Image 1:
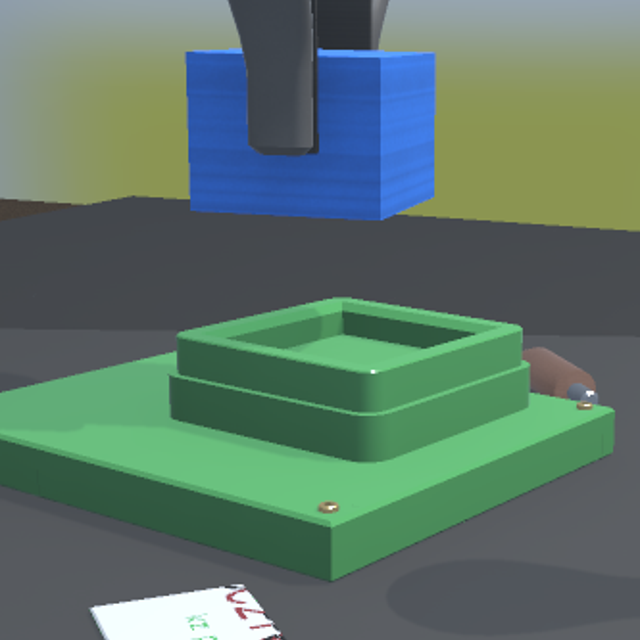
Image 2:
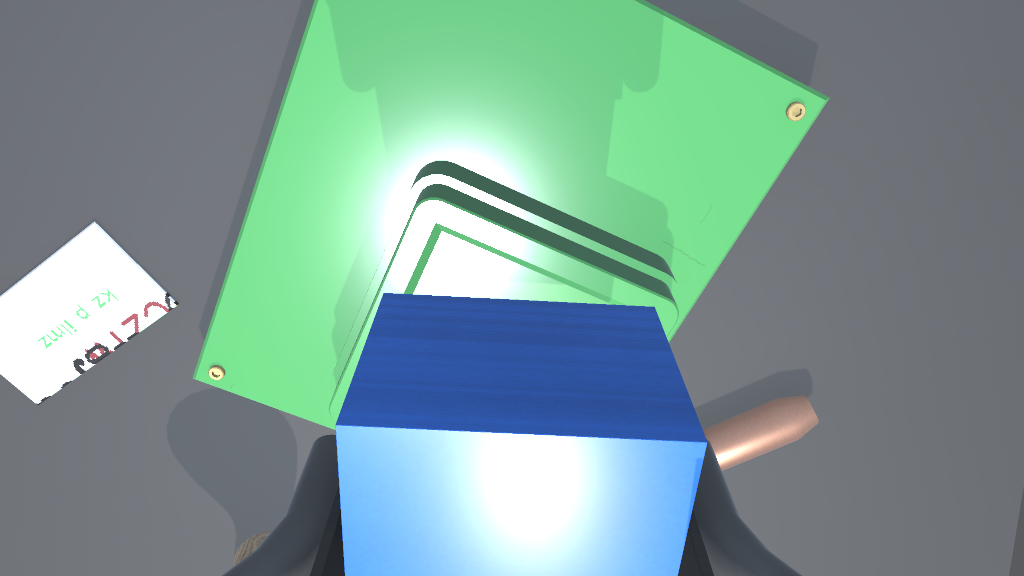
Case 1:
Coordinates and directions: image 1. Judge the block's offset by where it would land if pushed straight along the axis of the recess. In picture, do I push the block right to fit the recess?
Yes
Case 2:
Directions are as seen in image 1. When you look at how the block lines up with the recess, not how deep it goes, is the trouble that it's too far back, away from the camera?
Yes
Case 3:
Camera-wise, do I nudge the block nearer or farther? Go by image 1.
nearer
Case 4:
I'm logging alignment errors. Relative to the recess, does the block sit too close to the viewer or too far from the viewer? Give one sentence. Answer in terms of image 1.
It sits too far from the viewer.
